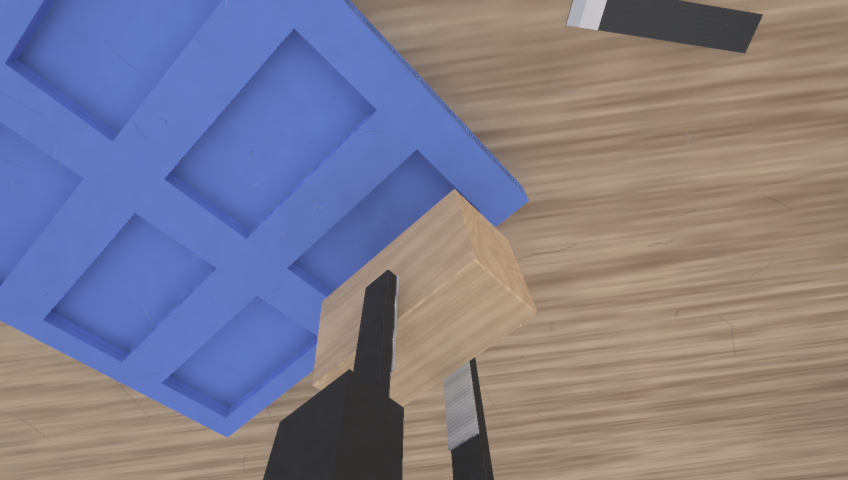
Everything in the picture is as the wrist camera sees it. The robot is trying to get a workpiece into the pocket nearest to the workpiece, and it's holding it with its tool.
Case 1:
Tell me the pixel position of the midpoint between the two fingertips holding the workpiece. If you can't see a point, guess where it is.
[421, 313]

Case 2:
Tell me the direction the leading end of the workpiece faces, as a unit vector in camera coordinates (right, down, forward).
[-0.09, -0.56, 0.82]

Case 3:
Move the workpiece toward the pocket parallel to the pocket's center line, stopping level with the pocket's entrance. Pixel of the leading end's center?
[411, 244]

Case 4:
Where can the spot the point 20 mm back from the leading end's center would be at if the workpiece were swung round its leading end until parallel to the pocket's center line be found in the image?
[414, 309]

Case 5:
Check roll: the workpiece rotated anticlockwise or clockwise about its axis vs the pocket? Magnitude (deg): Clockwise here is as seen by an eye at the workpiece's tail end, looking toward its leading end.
0°

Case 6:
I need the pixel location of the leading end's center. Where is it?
[412, 270]

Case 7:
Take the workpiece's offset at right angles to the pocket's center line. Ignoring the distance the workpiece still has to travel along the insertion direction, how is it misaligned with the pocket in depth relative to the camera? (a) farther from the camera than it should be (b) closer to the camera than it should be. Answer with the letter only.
a

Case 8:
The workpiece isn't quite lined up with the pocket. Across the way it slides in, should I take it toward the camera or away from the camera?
toward

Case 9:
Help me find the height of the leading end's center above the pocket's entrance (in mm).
15.6

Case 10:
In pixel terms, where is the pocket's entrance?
[381, 240]

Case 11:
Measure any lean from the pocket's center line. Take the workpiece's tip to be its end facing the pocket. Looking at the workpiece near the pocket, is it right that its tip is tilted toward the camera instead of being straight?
Yes

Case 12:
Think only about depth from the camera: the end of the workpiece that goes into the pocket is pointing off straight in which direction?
Toward the camera

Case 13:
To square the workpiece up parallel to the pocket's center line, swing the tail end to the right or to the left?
left

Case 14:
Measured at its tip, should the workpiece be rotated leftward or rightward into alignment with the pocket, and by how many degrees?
Rightward, 3°

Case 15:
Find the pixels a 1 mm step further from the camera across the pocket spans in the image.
2.4
